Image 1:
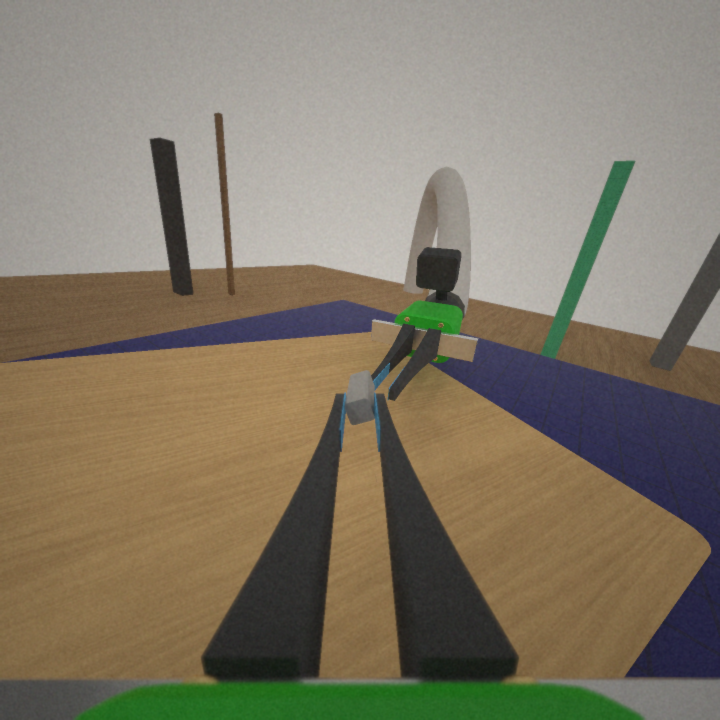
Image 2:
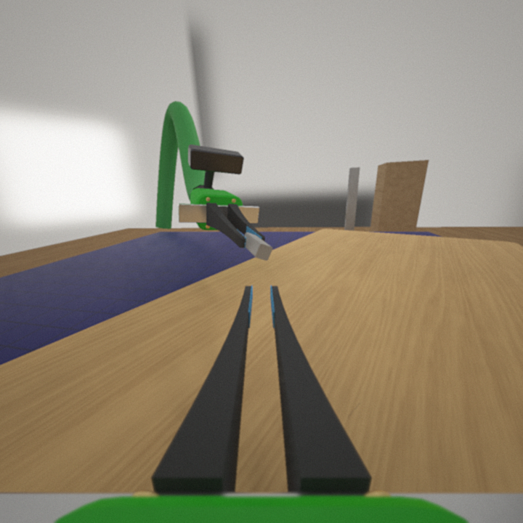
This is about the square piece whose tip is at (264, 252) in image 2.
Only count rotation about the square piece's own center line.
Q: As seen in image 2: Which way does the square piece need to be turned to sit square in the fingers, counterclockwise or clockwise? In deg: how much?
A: Counterclockwise, 19 degrees

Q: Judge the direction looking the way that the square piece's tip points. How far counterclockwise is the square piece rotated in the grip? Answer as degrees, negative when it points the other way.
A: 19

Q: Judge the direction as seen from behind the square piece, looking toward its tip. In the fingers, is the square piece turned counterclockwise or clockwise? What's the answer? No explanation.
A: Counterclockwise

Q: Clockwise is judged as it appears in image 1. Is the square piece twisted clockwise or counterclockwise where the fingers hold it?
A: Counterclockwise

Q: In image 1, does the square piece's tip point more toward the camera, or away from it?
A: Away
